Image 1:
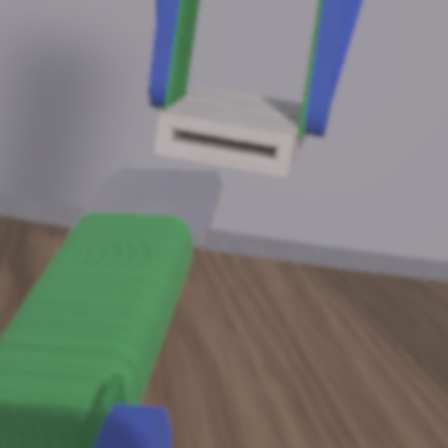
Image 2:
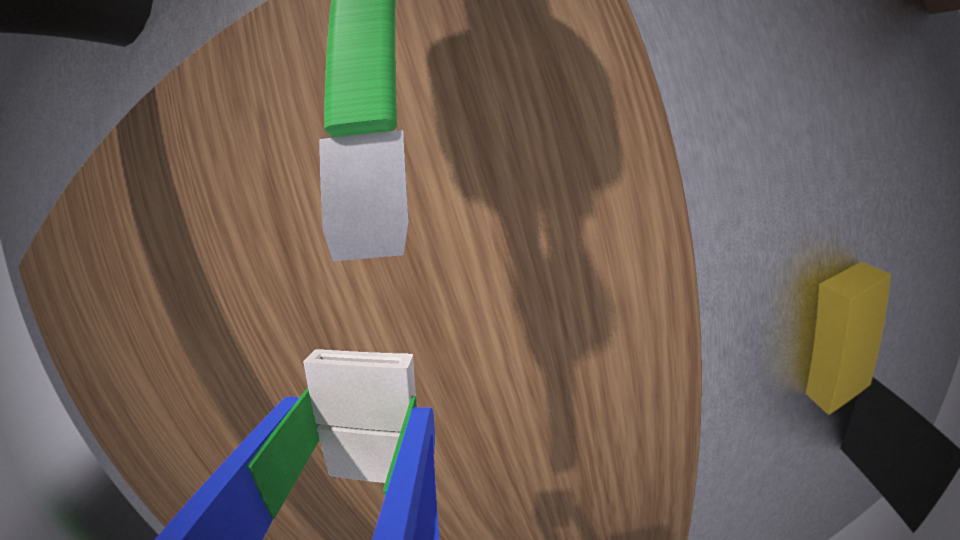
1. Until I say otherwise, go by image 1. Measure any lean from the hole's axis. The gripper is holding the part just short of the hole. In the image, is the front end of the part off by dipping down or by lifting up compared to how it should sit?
up
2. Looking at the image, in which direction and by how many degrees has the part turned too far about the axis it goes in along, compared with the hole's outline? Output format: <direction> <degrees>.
counterclockwise 8
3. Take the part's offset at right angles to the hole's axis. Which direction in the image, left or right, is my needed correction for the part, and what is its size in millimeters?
Right, 5.0 mm
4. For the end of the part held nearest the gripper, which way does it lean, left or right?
right
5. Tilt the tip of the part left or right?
Right
